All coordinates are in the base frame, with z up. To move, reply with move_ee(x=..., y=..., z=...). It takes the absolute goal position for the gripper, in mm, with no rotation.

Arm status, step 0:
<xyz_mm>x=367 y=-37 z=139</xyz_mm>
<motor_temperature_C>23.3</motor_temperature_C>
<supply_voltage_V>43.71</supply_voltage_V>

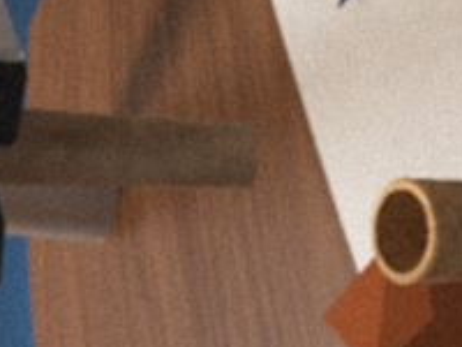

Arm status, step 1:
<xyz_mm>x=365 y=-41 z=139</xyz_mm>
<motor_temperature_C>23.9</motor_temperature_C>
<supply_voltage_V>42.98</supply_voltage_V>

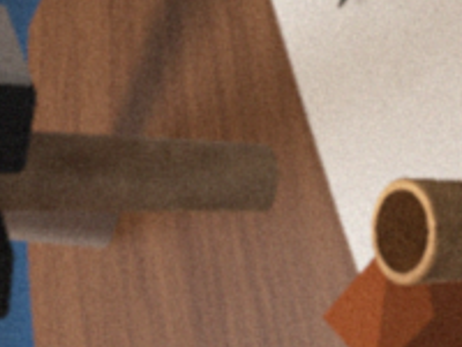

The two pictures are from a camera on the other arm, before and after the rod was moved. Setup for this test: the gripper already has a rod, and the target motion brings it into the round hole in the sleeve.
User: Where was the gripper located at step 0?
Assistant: x=367 y=-37 z=139
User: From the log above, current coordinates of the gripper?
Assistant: x=365 y=-41 z=139
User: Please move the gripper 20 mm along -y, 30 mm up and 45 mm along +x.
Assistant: move_ee(x=410, y=-61, z=169)
